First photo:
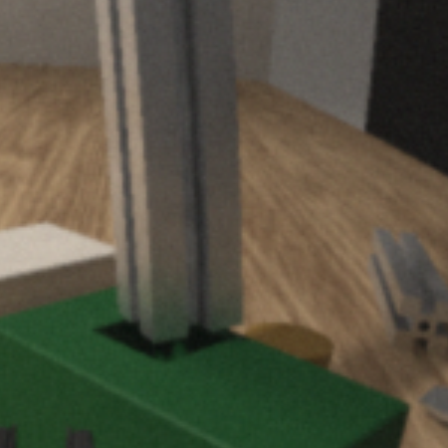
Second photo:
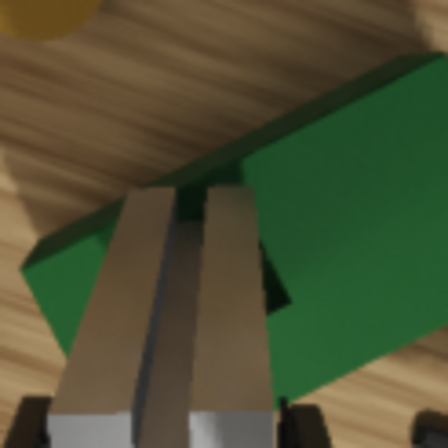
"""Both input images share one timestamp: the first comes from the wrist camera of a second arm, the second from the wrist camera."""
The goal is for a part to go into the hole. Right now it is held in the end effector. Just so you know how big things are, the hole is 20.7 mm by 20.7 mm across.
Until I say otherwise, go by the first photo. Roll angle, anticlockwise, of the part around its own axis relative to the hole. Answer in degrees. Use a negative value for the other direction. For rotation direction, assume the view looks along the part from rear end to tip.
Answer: -25

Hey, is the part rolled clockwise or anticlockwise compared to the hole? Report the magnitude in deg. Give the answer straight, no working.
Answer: Clockwise, 25°

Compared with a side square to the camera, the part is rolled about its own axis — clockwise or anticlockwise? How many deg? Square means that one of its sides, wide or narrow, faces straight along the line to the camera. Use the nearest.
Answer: Anticlockwise, 24°

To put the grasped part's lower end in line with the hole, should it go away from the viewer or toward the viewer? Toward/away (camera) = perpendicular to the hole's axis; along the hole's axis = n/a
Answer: Toward

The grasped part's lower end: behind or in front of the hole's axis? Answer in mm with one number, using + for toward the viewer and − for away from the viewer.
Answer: -4.6

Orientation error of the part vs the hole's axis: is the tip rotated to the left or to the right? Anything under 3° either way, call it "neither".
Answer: Right

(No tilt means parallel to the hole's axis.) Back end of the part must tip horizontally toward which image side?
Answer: Right
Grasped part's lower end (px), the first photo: [179, 318]
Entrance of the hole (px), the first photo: [160, 334]
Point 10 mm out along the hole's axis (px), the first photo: [165, 289]
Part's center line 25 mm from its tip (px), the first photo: [174, 203]
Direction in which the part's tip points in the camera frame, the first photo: [0.09, 0.93, 0.35]
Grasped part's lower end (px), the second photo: [193, 247]
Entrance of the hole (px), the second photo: [209, 276]
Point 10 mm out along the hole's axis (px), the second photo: [212, 285]
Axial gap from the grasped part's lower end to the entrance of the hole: 2.2 mm
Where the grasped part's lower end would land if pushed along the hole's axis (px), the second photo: [193, 245]
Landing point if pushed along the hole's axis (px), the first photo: [178, 328]
